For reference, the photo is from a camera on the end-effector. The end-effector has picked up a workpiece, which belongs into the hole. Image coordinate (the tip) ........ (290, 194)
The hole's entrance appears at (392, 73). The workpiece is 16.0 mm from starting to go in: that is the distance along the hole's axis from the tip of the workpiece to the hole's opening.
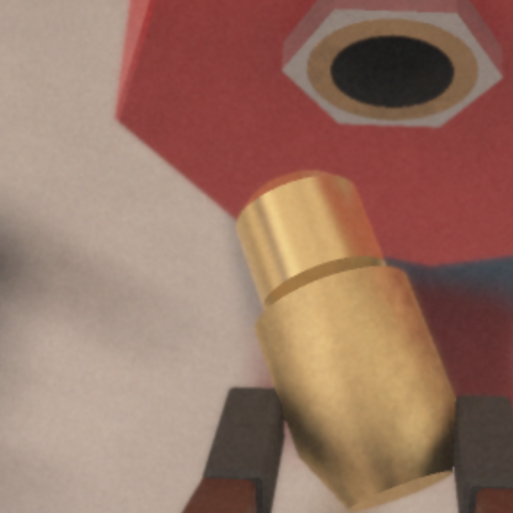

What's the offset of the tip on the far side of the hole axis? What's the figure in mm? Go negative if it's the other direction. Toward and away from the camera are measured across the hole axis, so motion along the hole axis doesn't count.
0.8

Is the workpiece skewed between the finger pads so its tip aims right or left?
Left

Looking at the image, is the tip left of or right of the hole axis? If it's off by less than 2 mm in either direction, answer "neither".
Left

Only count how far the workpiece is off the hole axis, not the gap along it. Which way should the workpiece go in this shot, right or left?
It should go right.

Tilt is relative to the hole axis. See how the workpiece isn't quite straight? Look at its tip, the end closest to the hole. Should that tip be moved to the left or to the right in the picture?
Right

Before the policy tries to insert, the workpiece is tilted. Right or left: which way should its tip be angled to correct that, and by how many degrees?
Right, 22 degrees
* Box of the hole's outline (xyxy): [330, 34, 454, 108]
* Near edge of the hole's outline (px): (397, 34)
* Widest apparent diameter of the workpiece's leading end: 88 px
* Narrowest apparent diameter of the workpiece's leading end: 40 px
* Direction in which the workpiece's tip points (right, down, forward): [-0.34, -0.90, 0.26]
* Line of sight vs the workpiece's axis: 64°
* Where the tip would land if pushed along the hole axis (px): (298, 72)
